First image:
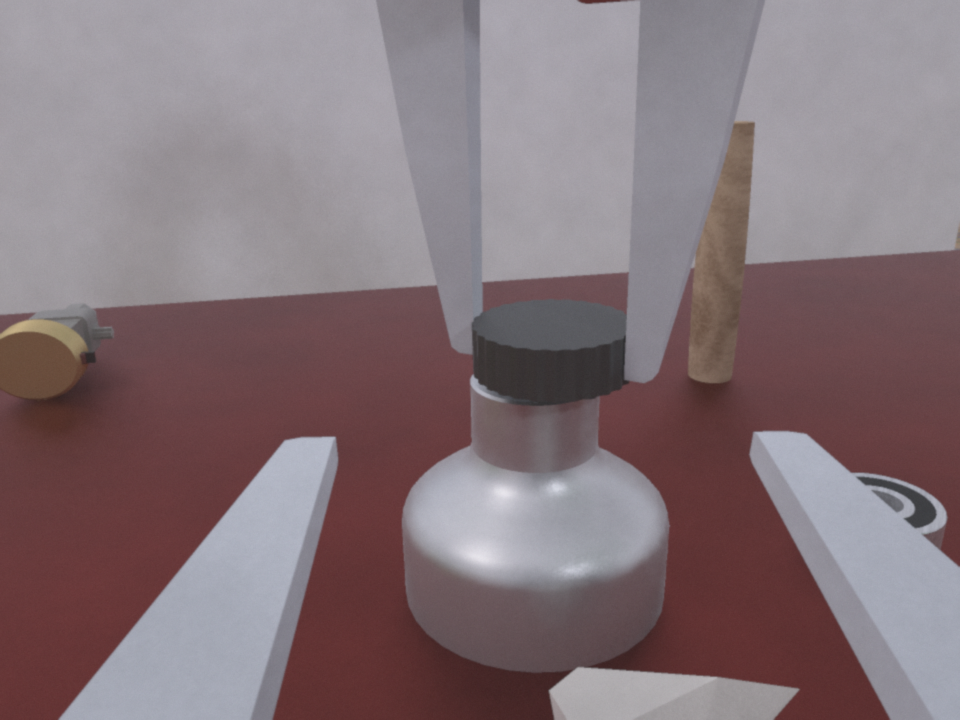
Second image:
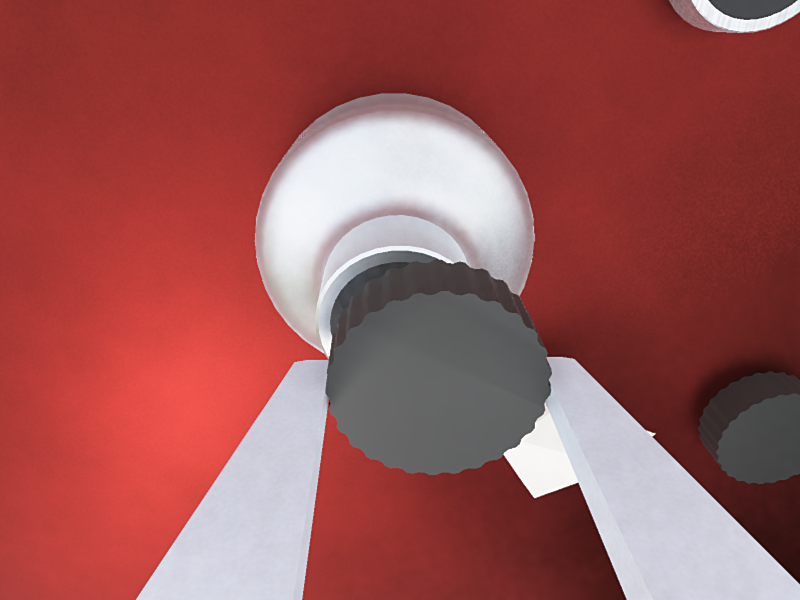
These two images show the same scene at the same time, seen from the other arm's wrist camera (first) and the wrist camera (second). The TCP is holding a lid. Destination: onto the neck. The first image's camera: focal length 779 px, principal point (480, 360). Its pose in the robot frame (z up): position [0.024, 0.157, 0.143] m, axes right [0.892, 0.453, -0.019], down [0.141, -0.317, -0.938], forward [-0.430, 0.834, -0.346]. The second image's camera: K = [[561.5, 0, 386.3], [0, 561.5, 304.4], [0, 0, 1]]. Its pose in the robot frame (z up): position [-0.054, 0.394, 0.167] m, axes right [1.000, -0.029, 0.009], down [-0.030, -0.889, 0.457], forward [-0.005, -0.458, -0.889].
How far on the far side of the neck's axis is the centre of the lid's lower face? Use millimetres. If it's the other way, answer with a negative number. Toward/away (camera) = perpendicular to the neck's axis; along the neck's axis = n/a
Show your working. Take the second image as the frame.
The second image: leading end at (432, 352), neck at (399, 325)
The first image: leading end at (552, 370), neck at (534, 377)
Let g be the gap along the axis, d the offset away from the second image's camera, and s the offset to the right in the second image
s ≈ 6.3 mm
In the second image it looks 5.9 mm out along the axis: 0.49 g + 0.87 d - 0.05 s = 5.9
In the first image it looks 1.9 mm out along the axis: 0.93 g - 0.35 d - 0.11 s = 1.9
Solving: g = 4.5 mm, d = 4.6 mm
Answer: 4.6
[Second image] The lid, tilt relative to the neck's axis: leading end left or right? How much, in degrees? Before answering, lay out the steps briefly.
Leading end at (432, 352)
10 mm back along its center line: (436, 381)
If it were straight, that would be at (437, 381)
The difference has a component of 0.3 px left
At about 5.35 px/mm, that's 0.3 / 5.35 = 0.1 mm
Its back end leans asin(0.1 / 10) = 1° that way, so its leading end points right
Answer: 1 deg right
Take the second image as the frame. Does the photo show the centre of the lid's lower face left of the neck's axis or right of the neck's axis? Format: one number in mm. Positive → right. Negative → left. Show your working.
Leading end at (432, 352), neck at (399, 325)
Gap along the axis ≈ 4.6 mm
Pushed straight on, it lands at (431, 341)
Its miss has a component of 30.1 px right
Scale that way ≈ 4.79 px/mm
Offset = 30.1 / 4.79 = 6.3 mm
Answer: 6.3
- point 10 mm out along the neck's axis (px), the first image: (535, 342)
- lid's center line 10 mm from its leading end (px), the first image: (552, 333)
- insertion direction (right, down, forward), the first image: [0.02, 0.94, 0.35]
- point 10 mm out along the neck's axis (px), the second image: (400, 351)
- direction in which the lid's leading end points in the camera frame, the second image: [0.00, -0.47, 0.88]
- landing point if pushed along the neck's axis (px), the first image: (552, 386)
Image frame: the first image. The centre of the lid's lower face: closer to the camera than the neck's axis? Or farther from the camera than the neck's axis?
closer
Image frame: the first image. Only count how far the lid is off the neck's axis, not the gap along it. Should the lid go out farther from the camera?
Yes
